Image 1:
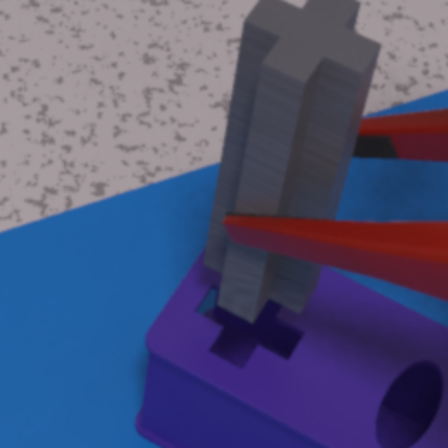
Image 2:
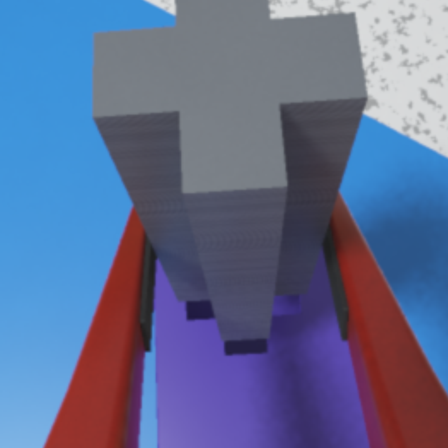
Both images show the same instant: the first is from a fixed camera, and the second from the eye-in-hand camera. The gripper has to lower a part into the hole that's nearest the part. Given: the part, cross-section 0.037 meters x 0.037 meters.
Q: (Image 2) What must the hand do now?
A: It's lined up and straight, so push it straight in.
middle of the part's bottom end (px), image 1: (260, 275)
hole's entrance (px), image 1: (249, 321)
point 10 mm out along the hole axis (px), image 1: (252, 306)
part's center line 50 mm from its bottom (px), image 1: (279, 186)
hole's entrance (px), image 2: (242, 296)
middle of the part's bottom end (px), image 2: (240, 275)
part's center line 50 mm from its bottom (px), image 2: (237, 223)
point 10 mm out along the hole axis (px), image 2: (241, 289)
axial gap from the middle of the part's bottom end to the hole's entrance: 29.7 mm
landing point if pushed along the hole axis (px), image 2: (242, 296)
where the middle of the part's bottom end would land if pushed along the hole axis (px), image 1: (250, 321)
